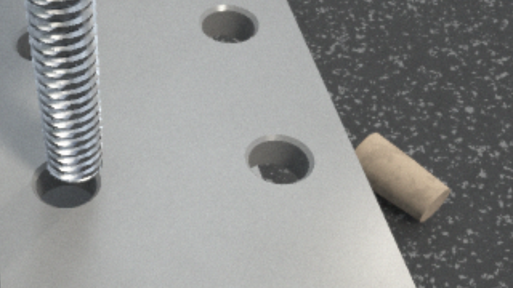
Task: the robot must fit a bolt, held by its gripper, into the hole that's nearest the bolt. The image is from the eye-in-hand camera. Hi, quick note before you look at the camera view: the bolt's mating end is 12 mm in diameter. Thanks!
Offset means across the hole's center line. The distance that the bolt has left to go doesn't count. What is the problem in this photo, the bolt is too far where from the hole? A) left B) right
B
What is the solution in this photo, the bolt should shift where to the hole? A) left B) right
A
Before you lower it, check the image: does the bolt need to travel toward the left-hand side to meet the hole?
Yes
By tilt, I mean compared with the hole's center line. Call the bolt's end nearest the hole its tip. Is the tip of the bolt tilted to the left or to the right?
The tip is tilted to the right.
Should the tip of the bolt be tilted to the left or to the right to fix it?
The tip should be tilted to the left.
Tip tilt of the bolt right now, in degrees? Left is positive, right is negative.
-3°
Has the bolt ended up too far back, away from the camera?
Yes
